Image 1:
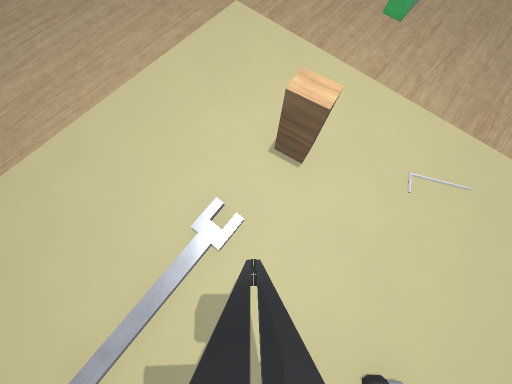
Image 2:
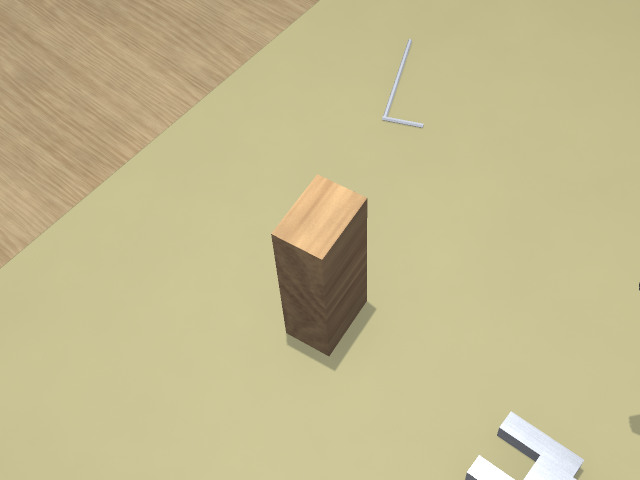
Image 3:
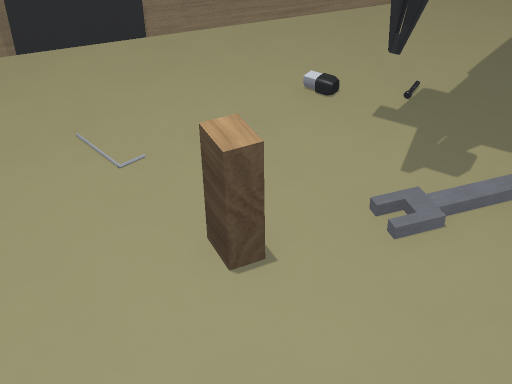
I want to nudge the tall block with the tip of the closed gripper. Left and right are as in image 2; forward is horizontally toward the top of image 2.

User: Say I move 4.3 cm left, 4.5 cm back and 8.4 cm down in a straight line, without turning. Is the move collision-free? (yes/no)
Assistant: yes
